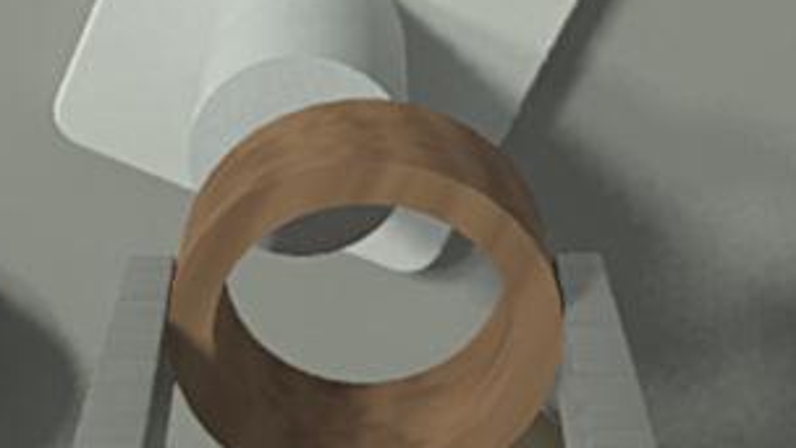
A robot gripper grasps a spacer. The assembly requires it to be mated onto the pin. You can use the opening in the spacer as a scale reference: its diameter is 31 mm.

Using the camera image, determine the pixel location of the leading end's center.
x=365, y=264
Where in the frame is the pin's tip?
x=300, y=159
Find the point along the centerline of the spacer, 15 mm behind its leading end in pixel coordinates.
x=365, y=337
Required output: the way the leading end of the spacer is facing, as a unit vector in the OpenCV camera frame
[-0.01, -0.43, 0.90]
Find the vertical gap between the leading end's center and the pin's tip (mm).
7 mm
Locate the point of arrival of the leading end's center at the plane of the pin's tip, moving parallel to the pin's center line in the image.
x=364, y=234
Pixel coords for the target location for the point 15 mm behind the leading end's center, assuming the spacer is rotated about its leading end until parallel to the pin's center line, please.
x=365, y=337
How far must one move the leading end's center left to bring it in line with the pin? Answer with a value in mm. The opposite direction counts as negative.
8
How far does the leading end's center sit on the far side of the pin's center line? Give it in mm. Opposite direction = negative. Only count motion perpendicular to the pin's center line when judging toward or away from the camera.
9
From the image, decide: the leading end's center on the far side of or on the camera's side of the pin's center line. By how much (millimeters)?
Far side, 9 mm
